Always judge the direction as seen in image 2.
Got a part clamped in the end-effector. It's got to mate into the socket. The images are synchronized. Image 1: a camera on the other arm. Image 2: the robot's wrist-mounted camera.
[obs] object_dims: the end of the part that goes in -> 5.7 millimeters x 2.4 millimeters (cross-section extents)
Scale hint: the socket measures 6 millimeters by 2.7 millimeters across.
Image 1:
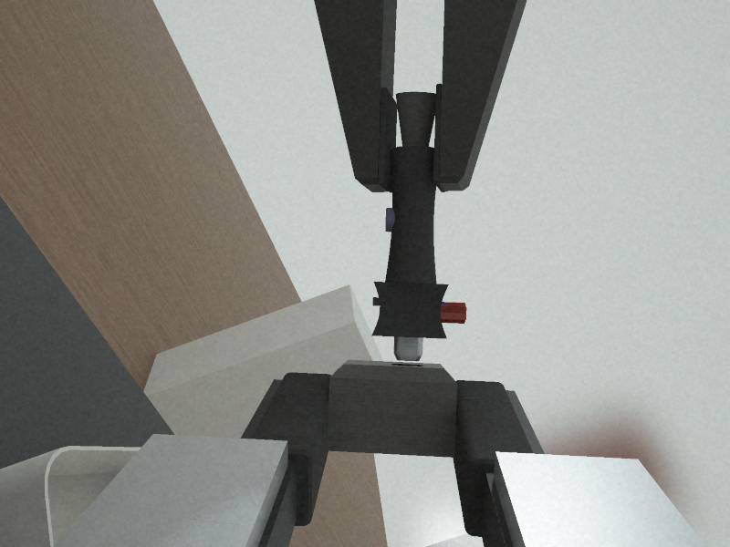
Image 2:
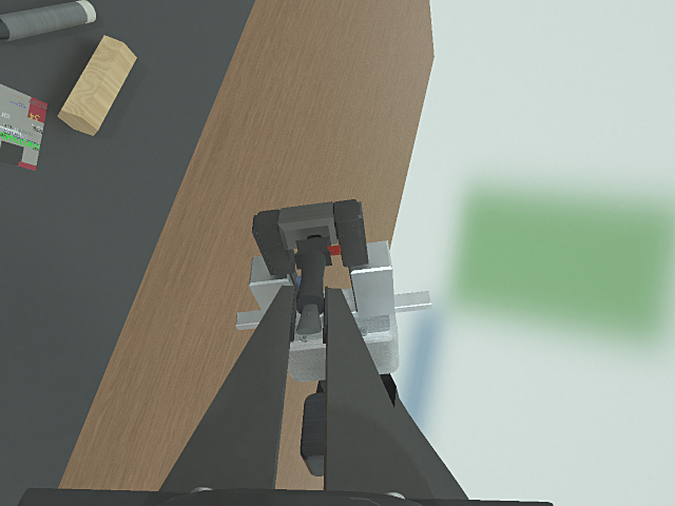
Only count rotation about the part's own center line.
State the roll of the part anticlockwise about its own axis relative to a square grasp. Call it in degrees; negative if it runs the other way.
13
